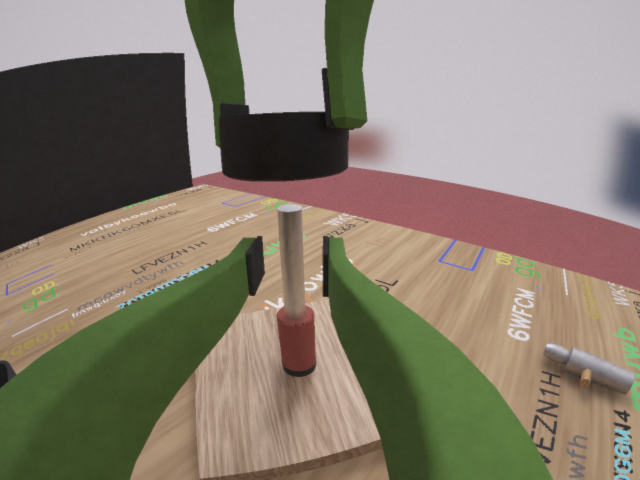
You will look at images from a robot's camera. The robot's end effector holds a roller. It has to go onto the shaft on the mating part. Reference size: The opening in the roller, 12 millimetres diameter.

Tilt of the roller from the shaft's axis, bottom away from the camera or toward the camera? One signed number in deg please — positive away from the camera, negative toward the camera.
0.0
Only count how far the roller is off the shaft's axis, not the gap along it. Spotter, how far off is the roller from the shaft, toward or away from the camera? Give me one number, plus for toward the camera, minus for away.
+5 mm
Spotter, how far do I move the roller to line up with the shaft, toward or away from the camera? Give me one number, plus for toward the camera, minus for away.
-5 mm
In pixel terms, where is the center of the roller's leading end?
[285, 168]
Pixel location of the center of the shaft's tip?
[289, 207]
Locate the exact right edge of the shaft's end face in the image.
[301, 207]
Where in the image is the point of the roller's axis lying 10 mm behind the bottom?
[284, 138]
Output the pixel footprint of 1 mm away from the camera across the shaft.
0.8
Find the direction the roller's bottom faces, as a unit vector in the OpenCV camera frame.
[0.00, 0.92, 0.40]
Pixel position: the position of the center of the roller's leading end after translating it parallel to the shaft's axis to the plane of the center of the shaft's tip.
[287, 212]
